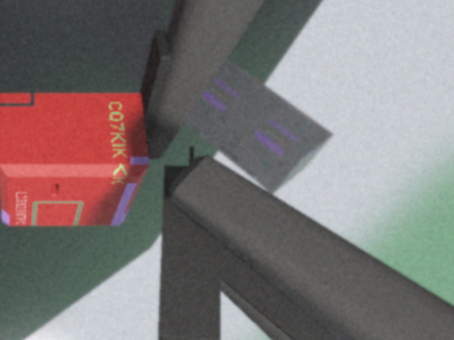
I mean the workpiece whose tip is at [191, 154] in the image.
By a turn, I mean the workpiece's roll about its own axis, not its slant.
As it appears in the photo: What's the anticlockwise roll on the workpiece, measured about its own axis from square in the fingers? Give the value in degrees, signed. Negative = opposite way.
+2
